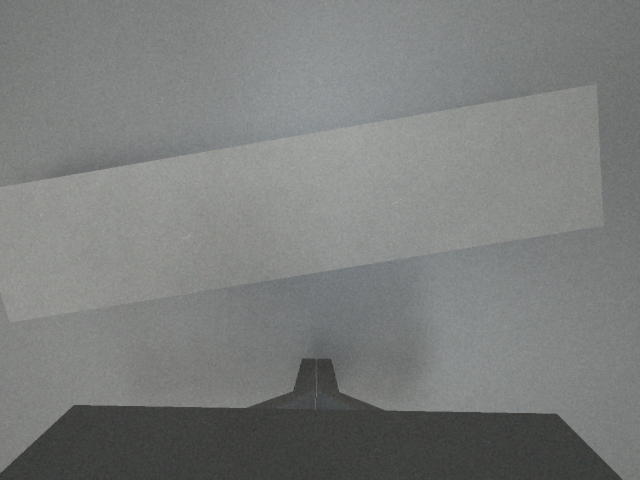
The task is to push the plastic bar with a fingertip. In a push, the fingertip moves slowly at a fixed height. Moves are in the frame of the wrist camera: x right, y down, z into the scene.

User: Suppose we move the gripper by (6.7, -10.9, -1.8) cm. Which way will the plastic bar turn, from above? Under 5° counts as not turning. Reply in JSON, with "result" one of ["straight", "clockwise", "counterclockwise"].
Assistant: {"result": "counterclockwise"}

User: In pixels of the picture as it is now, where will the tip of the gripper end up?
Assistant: (505, 92)

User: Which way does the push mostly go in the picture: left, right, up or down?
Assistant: up

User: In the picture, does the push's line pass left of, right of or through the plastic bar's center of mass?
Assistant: Right of it

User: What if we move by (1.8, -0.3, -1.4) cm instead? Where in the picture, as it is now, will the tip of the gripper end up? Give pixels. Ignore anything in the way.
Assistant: (365, 388)

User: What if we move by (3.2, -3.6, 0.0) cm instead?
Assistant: (396, 291)
